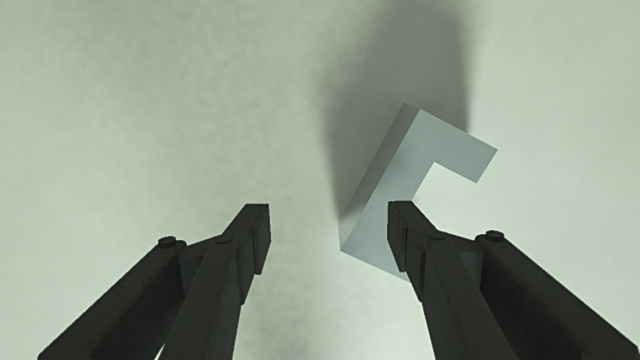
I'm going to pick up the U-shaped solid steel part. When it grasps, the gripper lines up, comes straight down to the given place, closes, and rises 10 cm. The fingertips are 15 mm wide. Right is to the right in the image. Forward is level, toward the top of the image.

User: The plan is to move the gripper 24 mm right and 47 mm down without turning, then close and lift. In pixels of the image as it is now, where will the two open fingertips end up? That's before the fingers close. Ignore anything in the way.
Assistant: (332, 184) and (420, 182)

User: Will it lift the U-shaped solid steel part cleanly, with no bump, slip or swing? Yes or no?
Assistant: Yes
